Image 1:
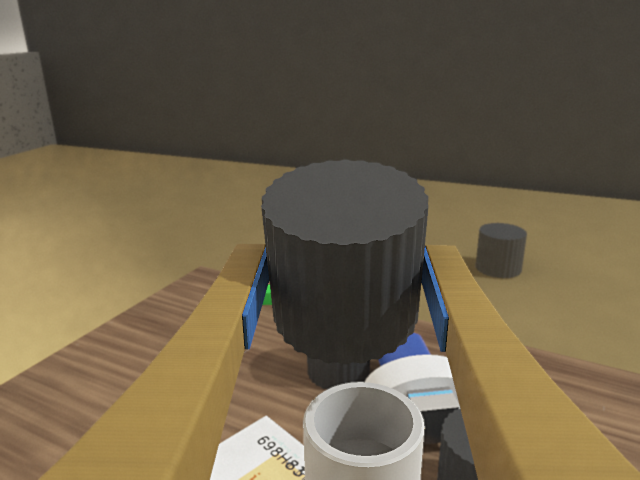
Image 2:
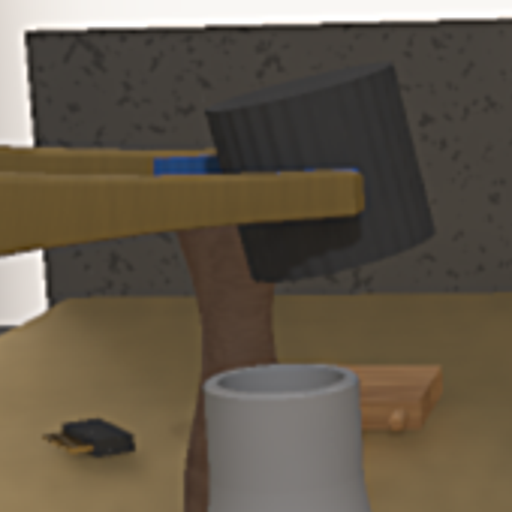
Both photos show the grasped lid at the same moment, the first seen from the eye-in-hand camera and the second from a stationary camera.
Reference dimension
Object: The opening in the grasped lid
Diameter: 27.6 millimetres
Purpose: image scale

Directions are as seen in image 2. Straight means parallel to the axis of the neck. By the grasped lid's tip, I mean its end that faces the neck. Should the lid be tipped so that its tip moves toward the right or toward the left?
Its tip should move toward the left.
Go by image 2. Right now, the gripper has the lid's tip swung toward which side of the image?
Right
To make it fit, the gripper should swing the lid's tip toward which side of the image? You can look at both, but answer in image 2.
Left
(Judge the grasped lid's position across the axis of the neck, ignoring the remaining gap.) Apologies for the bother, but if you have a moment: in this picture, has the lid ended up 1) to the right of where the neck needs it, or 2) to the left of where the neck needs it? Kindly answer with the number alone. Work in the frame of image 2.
1
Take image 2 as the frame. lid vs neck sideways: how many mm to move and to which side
12 mm, left
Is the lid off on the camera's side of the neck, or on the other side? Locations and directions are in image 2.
the other side
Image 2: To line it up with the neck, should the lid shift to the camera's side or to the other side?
the camera's side
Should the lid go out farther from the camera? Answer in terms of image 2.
No
